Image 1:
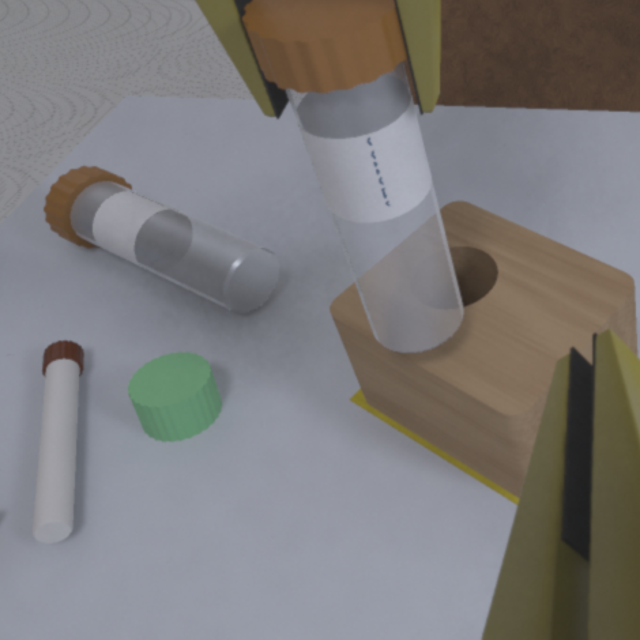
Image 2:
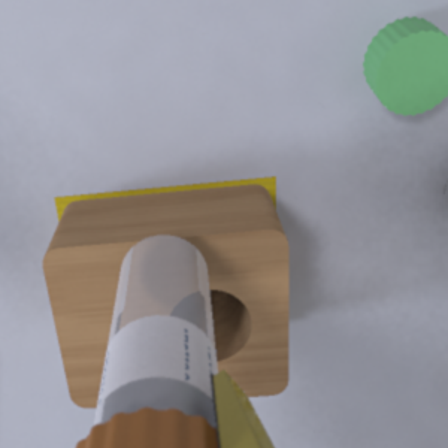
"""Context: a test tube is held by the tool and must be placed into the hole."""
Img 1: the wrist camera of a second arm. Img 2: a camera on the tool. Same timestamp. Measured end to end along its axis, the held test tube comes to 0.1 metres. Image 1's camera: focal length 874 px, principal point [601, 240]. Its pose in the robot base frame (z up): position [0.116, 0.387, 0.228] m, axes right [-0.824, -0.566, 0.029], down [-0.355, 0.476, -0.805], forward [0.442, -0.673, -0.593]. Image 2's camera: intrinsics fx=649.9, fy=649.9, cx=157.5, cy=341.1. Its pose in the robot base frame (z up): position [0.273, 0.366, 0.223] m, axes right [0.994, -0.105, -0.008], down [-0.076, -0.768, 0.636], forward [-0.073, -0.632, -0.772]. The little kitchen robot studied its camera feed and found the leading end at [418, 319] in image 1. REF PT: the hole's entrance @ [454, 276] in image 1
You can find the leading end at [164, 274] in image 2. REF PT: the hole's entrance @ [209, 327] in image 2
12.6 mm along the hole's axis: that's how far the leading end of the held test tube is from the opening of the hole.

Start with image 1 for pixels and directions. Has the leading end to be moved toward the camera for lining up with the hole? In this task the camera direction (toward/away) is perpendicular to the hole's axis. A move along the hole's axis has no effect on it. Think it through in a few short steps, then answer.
Image 1: leading end at [418, 319], hole at [454, 276]
Image 2: leading end at [164, 274], hole at [209, 327]
Let g be the gap along the axis, d the offset away from image 1's camera, and s the offset to the right in image 1
s ≈ -13.6 mm
In image 1 it looks -9.5 mm out along the axis: 0.72 g + 0.7 d + 0.02 s = -9.5
In image 2 it looks -12.2 mm across the axis (right is positive): 0.79 d - 0.62 s = -12.2
Solving: g = 12.6 mm, d = -26.1 mm
So: no
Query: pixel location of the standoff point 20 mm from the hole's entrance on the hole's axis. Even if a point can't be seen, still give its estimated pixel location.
[443, 231]
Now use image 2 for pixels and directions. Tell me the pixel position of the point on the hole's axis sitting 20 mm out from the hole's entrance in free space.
[212, 358]
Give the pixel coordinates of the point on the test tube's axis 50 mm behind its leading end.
[160, 365]
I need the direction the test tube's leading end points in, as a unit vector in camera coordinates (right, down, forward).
[0.02, -0.51, 0.86]
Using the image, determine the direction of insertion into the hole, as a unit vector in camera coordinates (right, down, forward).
[0.02, -0.51, 0.86]
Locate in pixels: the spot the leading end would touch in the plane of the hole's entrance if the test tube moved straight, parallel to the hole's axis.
[164, 257]
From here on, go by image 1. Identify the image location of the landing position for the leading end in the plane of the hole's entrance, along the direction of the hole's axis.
[427, 347]
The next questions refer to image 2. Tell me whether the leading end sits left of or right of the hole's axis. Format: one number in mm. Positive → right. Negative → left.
-13.9
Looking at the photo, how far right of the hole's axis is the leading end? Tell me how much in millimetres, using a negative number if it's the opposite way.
-13.9
